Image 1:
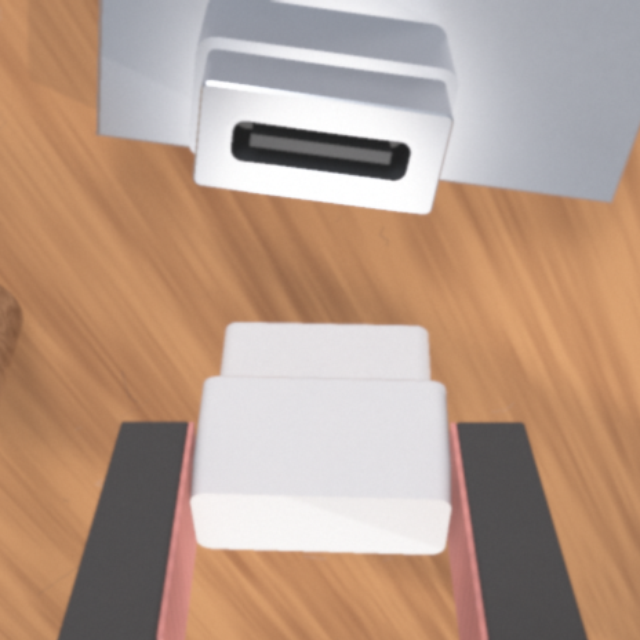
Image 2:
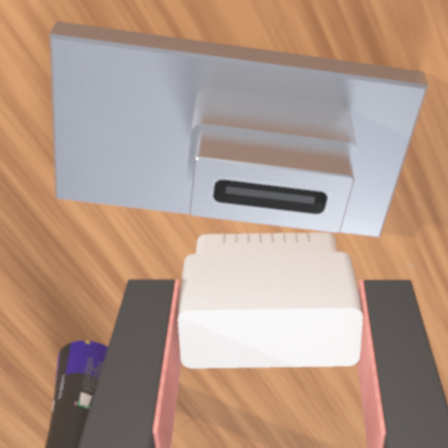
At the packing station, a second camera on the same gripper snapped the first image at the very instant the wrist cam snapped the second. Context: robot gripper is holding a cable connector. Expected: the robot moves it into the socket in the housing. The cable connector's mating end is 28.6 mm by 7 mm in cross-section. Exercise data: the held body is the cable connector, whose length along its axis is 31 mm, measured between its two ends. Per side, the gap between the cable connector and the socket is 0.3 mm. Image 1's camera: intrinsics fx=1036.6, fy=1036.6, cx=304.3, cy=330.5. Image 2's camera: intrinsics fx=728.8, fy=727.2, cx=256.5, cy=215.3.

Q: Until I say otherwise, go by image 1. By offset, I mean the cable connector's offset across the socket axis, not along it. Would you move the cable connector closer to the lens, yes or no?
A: Yes
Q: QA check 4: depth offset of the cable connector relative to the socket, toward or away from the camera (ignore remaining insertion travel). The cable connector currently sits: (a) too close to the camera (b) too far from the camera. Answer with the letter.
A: b
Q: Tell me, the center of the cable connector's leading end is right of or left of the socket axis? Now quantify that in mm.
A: Right, 0.9 mm
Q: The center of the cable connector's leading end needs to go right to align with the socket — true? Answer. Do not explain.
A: No
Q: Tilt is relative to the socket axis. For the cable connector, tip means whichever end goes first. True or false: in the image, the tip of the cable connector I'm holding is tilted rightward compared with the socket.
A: True
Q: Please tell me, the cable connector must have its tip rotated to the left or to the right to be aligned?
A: To the left.
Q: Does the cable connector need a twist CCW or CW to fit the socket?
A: It needs an 8.6° twist CW.
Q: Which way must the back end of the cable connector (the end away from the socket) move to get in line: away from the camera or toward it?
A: Toward it
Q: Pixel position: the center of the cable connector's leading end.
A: (326, 339)
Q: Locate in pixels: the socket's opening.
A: (320, 151)
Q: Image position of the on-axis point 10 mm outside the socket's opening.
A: (320, 182)
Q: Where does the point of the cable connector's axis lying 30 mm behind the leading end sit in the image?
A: (320, 520)
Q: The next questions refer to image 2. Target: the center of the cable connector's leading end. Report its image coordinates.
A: (266, 247)
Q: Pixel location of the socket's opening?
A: (270, 197)
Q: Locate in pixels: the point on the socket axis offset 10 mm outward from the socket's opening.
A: (270, 221)
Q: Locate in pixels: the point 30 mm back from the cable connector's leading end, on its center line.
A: (270, 336)
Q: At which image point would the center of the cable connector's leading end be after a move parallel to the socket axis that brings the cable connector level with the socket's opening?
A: (266, 158)
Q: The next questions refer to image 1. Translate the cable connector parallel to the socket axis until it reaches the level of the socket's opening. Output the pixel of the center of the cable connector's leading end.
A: (326, 214)
